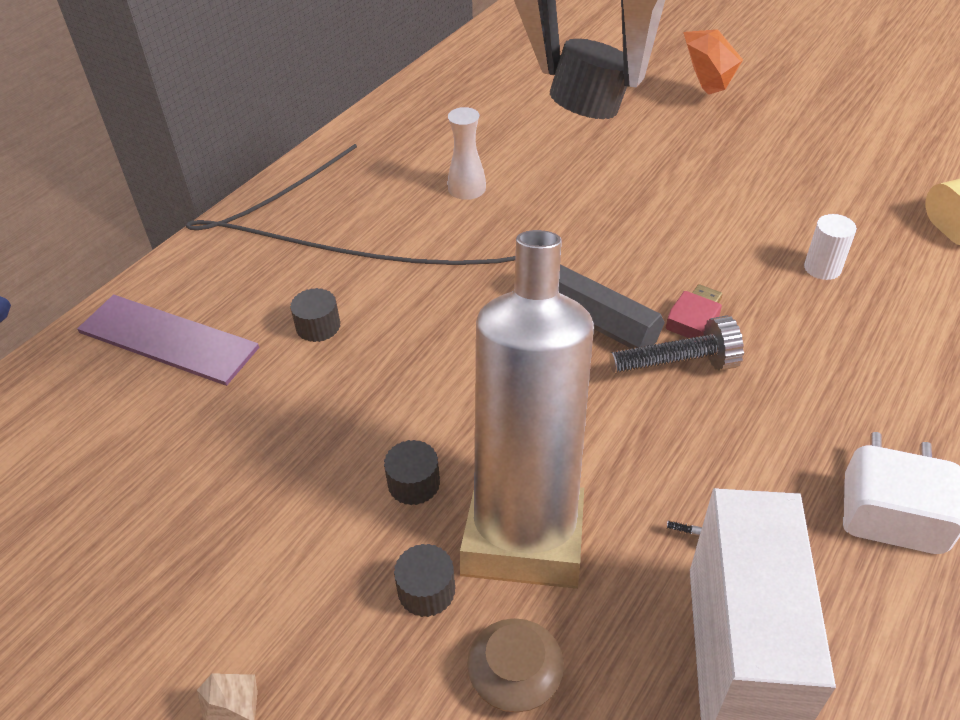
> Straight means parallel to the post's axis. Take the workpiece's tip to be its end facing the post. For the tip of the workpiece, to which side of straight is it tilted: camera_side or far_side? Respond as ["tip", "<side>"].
["tip", "far_side"]

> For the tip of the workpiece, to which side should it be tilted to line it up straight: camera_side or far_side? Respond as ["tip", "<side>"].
["tip", "camera_side"]

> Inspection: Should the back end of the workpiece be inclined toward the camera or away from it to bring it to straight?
The back end should be inclined 8° away from the camera.

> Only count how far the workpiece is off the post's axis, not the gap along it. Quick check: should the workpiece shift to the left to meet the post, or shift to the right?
It should shift to the left.

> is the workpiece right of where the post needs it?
yes

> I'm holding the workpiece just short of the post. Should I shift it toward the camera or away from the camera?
I should shift it toward the camera.

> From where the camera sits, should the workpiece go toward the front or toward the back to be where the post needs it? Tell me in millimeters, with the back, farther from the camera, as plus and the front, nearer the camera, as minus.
-6 mm

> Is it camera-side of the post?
No.

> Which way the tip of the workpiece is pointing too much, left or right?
It points too much to the left.

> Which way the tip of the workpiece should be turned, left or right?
It should be turned to the right.
